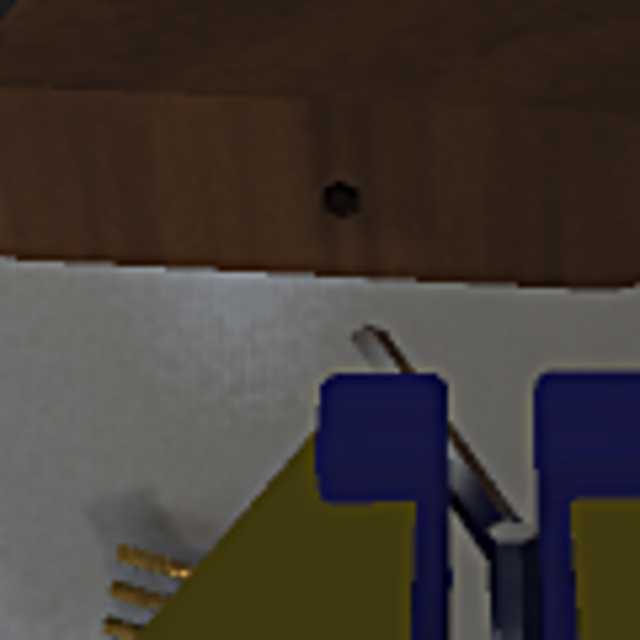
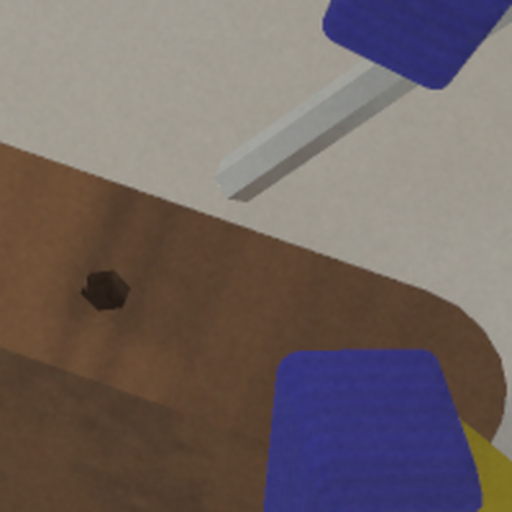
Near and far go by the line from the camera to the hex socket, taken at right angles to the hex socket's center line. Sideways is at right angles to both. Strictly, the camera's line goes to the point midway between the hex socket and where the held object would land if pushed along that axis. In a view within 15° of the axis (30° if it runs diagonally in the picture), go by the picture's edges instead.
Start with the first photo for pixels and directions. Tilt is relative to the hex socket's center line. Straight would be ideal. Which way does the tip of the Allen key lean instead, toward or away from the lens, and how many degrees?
Away from the lens, 20°

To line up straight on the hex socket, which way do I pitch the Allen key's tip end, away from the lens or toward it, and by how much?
Toward the lens, 20°

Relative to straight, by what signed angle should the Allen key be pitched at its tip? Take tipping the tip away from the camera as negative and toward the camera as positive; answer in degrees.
+20°

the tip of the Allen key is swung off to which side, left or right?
left

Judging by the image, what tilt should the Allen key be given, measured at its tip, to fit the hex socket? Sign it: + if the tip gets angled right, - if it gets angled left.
21°

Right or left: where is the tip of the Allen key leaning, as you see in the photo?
left

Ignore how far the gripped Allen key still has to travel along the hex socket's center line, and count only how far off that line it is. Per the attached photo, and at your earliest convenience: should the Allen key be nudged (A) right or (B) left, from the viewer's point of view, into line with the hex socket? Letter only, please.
B
